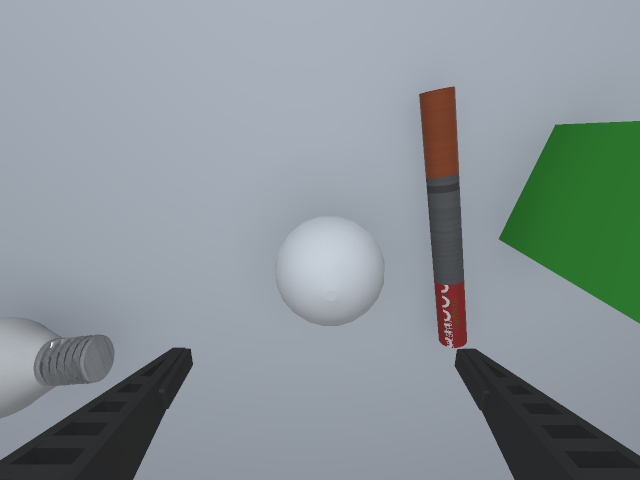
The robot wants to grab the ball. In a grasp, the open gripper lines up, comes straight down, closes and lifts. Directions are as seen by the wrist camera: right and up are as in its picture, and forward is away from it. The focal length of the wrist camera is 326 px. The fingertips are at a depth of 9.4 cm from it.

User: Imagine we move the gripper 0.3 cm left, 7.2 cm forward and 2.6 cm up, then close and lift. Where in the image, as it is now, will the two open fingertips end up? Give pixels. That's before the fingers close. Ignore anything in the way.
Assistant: [241, 255] and [391, 255]

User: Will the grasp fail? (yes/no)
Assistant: no

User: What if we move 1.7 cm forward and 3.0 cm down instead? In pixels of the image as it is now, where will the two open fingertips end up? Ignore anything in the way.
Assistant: [211, 427] and [434, 428]

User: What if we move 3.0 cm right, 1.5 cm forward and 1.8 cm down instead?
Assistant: [298, 394] and [525, 395]
